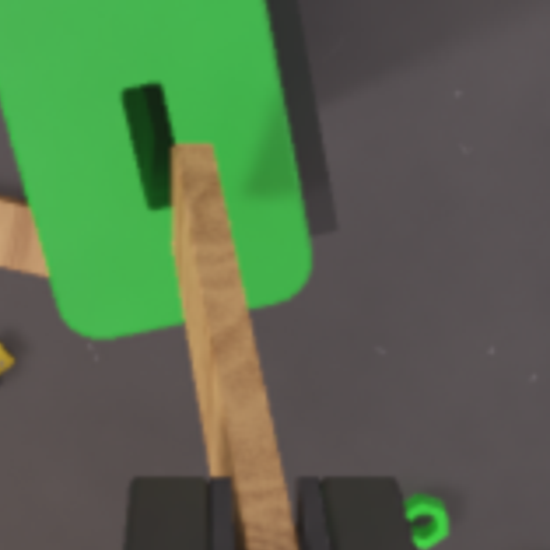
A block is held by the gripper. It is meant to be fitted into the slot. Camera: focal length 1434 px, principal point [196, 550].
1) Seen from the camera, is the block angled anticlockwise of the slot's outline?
No
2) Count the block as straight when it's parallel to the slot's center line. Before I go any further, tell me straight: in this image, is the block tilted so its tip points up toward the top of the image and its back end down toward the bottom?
Yes
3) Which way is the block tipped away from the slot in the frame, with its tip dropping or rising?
rising
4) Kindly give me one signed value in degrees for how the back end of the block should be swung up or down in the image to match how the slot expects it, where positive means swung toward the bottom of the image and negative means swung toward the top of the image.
-21°
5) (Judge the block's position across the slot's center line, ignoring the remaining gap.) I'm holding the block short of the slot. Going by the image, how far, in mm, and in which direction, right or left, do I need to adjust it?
5.4 mm, left
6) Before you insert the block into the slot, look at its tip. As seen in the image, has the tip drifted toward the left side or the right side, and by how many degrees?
The left side, 7 degrees
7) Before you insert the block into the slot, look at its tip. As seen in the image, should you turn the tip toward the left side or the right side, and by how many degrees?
The right side, 7 degrees
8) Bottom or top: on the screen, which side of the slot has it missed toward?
bottom
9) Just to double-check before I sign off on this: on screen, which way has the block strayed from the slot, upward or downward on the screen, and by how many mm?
Downward, 3.7 mm
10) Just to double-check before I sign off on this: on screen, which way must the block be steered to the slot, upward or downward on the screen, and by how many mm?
Upward, 3.7 mm
